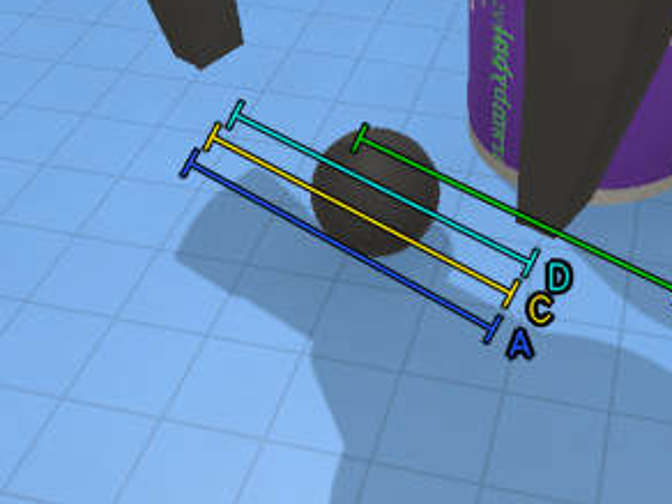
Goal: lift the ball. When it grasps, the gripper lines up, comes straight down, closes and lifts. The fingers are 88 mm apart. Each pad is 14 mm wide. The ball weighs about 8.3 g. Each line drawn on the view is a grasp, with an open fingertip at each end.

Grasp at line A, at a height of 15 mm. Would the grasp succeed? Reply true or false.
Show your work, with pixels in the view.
Open fingertips: [189, 162] and [492, 329]
Way in: clear.
The fingers overlap it by 10 mm from their tips.
They only catch its edge, so the first finger pushes it aside.
Answer: false
